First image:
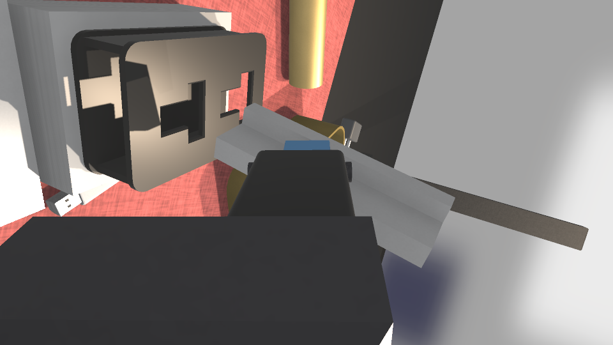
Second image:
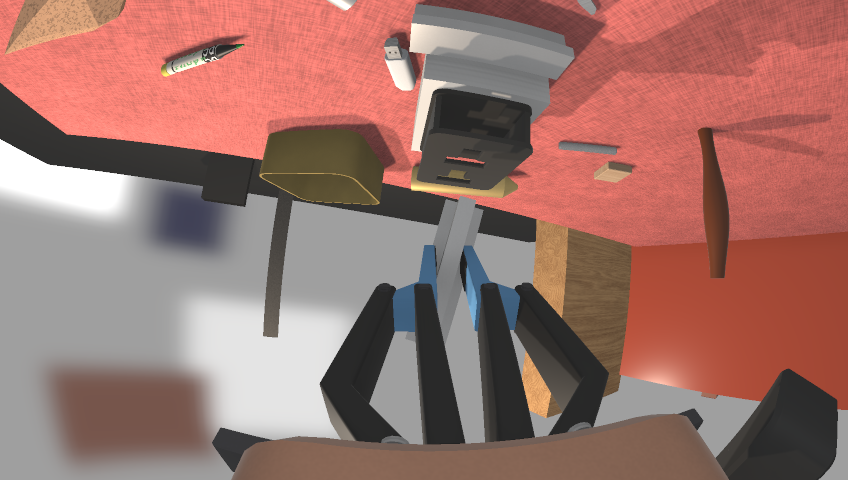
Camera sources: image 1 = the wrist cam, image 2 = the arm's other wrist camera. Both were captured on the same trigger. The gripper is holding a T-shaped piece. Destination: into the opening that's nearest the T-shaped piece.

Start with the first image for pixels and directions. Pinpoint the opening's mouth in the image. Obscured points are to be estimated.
(184, 115)
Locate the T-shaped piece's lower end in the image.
(233, 136)
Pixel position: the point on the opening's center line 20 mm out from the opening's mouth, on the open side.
(223, 127)
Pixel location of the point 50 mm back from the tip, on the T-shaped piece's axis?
(350, 196)
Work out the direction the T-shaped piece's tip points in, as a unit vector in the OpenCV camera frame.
[-0.86, -0.43, 0.28]
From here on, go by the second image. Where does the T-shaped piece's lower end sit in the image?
(465, 202)
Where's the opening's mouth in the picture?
(468, 158)
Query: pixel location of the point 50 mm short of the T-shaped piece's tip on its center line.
(440, 291)
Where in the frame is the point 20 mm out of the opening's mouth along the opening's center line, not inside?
(466, 191)
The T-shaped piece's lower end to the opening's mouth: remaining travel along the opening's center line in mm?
27.9 mm
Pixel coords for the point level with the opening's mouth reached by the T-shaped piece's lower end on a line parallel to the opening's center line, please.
(468, 155)
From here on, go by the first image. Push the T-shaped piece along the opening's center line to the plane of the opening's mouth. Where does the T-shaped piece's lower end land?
(177, 119)
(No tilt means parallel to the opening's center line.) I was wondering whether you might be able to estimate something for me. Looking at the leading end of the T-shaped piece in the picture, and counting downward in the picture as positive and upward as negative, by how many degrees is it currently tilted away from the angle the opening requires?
-9.3°
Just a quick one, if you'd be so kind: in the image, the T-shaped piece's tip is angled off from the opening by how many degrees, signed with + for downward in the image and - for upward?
-9.3°
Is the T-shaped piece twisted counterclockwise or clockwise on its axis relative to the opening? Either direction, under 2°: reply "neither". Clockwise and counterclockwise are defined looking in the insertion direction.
counterclockwise
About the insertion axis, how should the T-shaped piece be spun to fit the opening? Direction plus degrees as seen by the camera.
CW 6.1°
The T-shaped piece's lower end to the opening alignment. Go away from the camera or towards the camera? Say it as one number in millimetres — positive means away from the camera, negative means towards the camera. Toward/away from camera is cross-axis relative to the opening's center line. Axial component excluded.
3.4
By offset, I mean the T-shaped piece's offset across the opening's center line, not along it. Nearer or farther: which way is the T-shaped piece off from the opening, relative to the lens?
Nearer
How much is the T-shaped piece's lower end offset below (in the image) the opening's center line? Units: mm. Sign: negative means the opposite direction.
2.5
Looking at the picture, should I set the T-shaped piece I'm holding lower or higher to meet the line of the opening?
higher
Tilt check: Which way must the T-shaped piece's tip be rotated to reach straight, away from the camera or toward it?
The tip must be rotated 5.4° away from the camera.
